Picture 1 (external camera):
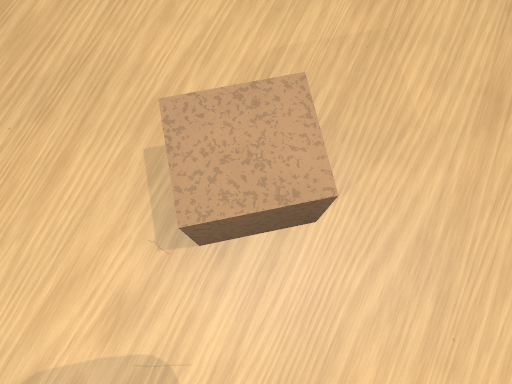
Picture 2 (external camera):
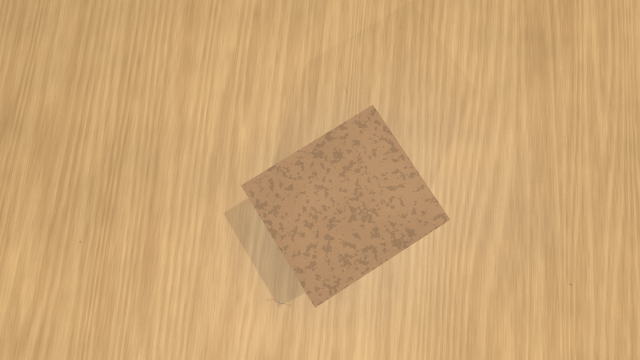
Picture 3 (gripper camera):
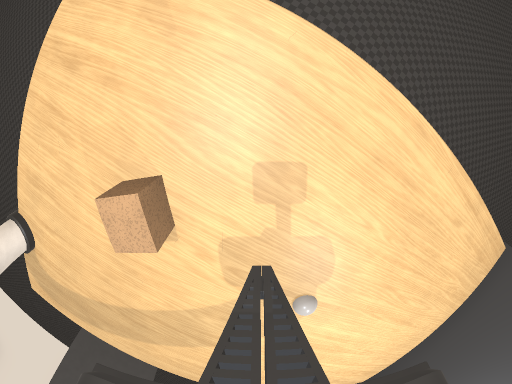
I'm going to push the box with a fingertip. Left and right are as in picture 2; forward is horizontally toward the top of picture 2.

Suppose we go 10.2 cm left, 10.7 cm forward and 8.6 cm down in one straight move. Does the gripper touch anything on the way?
Yes.
